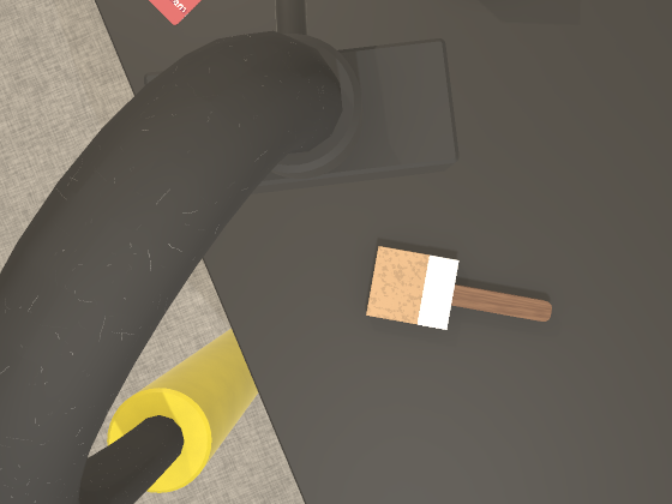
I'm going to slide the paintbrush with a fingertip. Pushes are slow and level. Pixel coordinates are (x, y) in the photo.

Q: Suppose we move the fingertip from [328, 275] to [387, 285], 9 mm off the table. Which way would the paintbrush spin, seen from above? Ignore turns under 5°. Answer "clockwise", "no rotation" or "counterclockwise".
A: no rotation
